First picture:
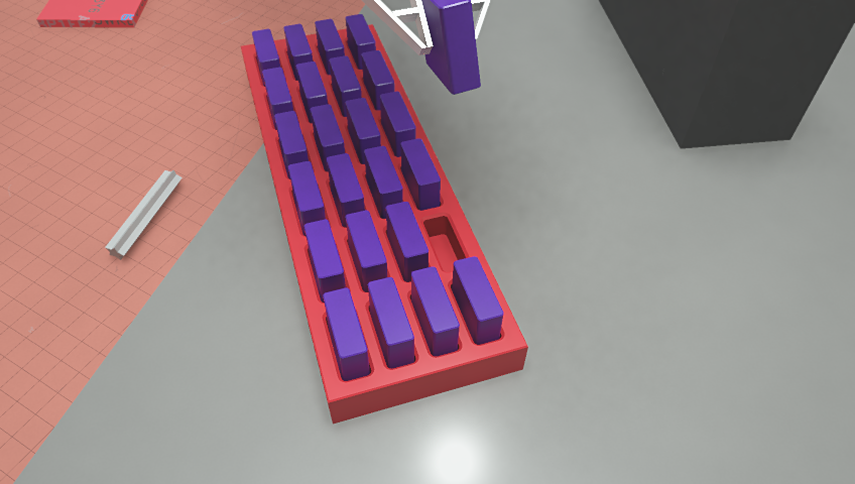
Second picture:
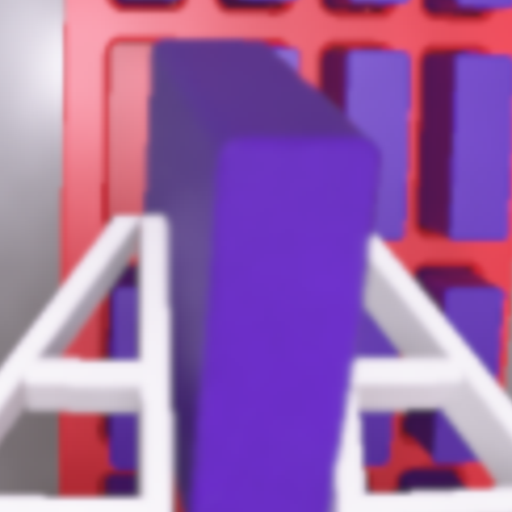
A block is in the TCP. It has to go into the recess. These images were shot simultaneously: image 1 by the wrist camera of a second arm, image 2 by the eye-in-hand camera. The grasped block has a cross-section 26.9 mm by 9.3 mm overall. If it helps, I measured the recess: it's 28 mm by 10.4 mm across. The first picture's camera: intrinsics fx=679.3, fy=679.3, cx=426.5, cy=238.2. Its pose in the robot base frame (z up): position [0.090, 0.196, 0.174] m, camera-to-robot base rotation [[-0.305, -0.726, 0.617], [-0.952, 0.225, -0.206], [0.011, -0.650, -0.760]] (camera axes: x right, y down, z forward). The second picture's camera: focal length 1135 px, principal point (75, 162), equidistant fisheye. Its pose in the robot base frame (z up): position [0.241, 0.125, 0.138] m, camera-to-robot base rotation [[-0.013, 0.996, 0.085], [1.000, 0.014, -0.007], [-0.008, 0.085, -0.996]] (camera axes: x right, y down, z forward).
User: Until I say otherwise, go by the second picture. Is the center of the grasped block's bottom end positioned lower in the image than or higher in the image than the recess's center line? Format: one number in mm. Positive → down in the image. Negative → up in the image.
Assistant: 0.4

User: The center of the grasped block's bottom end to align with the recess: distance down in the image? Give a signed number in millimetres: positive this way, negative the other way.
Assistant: -0.4

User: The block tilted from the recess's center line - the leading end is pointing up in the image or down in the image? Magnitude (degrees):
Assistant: Up, 14°

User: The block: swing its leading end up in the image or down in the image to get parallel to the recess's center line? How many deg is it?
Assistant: Down, 14°

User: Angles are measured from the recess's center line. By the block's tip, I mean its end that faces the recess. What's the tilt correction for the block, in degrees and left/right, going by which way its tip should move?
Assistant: 5° right
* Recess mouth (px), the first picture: (445, 241)
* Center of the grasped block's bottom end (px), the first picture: (452, 74)
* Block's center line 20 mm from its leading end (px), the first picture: (443, 10)
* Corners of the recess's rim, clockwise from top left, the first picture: (422, 218), (446, 213), (470, 265), (444, 271)
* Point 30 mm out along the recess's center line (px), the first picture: (448, 187)
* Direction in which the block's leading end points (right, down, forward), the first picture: [0.15, 0.78, 0.61]
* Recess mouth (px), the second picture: (145, 137)
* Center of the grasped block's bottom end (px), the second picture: (201, 204)
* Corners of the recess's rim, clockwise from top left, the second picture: (111, 41), (182, 42), (178, 231), (108, 230)
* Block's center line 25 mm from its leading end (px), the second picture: (280, 355)
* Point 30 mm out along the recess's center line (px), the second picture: (158, 152)
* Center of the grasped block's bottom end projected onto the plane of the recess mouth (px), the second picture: (146, 139)
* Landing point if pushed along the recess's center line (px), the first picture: (444, 240)

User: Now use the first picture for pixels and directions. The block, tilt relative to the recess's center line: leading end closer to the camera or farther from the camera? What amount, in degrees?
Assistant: Closer, 11°

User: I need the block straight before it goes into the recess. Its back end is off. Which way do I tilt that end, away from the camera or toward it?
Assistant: Toward the camera.
